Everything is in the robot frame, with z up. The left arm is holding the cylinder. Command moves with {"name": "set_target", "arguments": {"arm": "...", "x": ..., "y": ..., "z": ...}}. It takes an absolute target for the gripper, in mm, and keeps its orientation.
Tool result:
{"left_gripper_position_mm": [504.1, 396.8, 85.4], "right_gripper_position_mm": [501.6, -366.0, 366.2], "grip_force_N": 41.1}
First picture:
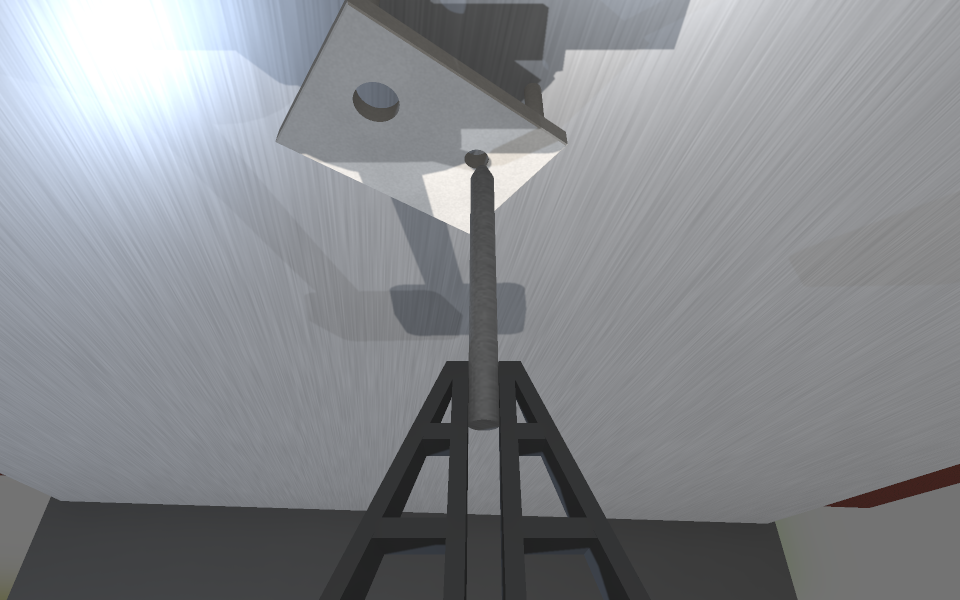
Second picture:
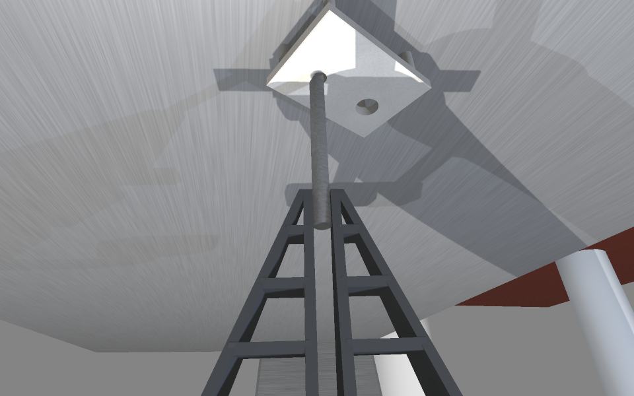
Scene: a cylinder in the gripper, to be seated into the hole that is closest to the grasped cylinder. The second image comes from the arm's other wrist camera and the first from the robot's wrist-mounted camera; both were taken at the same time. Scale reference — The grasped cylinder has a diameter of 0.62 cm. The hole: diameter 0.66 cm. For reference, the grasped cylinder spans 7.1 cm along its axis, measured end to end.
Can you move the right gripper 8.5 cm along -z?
{"name": "set_target", "arguments": {"arm": "right", "x": 501.6, "y": -366.0, "z": 281.2}}

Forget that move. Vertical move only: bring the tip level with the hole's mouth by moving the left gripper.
{"name": "set_target", "arguments": {"arm": "left", "x": 504.1, "y": 396.8, "z": 83.6}}
